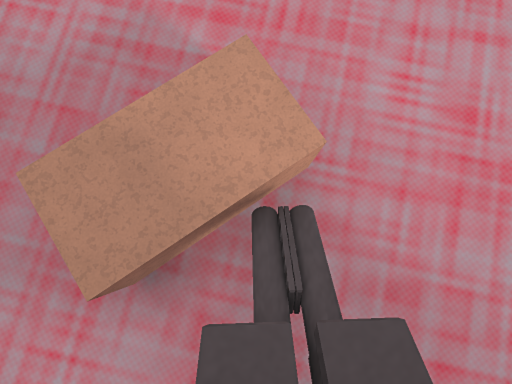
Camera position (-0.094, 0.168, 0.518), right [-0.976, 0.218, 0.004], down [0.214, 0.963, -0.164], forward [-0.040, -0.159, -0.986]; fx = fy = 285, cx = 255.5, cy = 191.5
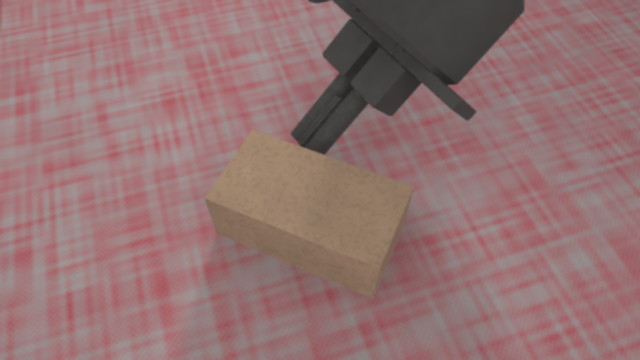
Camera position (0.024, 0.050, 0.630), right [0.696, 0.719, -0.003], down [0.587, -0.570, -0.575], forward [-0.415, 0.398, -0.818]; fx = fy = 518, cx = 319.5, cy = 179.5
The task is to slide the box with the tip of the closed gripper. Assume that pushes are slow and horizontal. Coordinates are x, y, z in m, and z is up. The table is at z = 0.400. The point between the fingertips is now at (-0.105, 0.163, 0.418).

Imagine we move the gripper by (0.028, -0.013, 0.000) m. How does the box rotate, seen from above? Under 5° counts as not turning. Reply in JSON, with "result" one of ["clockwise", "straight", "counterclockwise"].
{"result": "clockwise"}
